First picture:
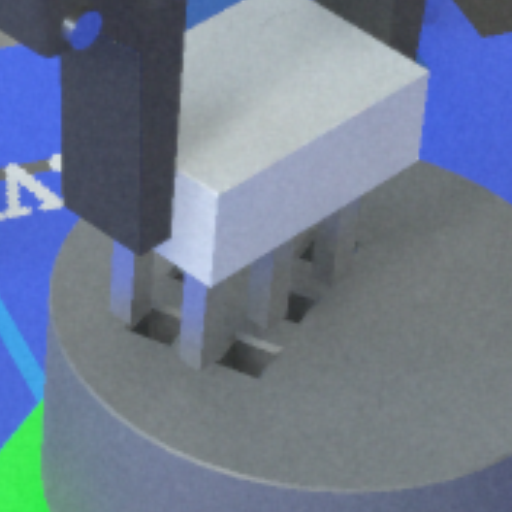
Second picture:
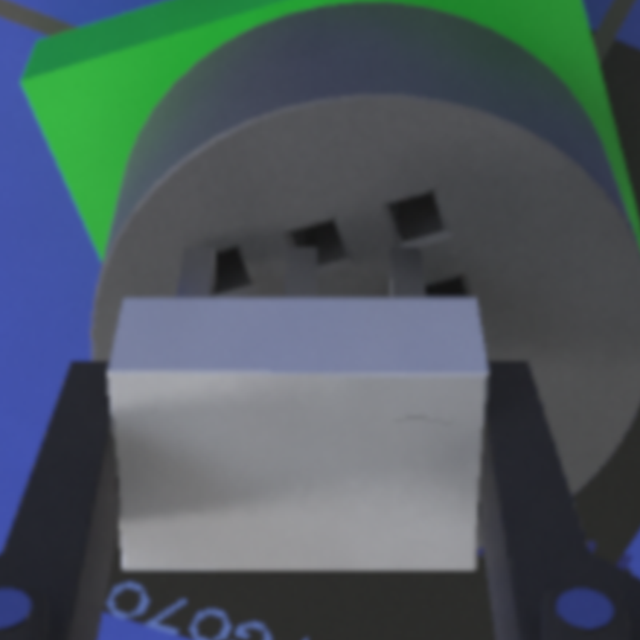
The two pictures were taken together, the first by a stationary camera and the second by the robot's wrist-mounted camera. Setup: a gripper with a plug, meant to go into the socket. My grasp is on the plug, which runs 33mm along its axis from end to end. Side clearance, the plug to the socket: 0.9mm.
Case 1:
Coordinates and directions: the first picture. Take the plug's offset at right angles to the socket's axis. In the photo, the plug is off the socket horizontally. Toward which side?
The left side

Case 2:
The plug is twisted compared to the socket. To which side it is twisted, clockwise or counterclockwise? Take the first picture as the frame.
Clockwise

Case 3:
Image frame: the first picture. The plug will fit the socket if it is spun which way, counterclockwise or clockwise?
counterclockwise

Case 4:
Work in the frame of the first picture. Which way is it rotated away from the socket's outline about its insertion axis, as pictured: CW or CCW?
CW

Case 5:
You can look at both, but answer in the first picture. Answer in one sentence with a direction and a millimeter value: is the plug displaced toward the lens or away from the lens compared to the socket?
It is displaced 3.7 mm toward the lens.
